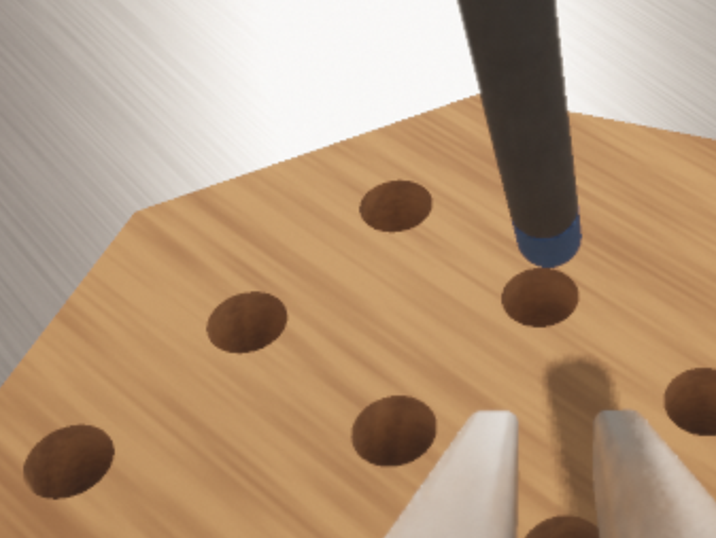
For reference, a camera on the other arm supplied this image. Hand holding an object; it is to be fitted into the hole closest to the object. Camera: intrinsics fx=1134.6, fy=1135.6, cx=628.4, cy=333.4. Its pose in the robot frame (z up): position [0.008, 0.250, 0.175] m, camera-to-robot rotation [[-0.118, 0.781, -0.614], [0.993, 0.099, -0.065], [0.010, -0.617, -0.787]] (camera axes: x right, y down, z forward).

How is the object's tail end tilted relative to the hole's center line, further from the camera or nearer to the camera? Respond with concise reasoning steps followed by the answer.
If it were straight, the object would be seen about 43° from end-on
It's seen about 23° from end-on
Its tail end leans 43 - 23 = 20° nearer to the camera, so its bottom points further from the camera
Answer: Nearer
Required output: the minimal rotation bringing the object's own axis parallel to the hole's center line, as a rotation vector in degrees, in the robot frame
[2, -20, 0]
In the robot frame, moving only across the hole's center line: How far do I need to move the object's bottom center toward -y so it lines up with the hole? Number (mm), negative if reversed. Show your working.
Move to the right ≈ -2.2 mm, along [-0.22, 0.98, 0.00]
Move further from the camera ≈ -1.7 mm, along [-0.98, -0.22, 0.00]
y: -2.2 × 0.98 + -1.7 × -0.22 = -1.8 mm
Answer: 1.8
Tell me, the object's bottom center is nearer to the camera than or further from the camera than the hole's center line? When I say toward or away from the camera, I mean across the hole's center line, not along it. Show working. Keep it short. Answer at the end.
Bottom at [549, 240], hole at [540, 296]
Gap along the axis ≈ 11.7 mm
Pushed straight in, it lands at [552, 288]
Its miss has a component of 7.8 px further from the camera
Scale that way ≈ 4.59 px/mm
Offset = 7.8 / 4.59 = 1.7 mm
Answer: Further
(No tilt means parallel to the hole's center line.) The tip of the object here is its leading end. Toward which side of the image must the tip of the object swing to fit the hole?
Left
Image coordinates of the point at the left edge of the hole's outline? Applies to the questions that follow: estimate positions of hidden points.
[501, 299]
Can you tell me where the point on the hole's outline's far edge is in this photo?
[538, 267]
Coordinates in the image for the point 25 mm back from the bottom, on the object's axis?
[537, 170]
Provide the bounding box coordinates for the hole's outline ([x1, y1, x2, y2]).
[501, 267, 579, 327]
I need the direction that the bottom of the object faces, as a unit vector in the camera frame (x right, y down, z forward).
[0.00, 0.31, 0.95]
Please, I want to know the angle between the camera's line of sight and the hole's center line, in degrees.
40
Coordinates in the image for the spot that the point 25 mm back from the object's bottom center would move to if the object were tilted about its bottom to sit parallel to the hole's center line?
[541, 119]
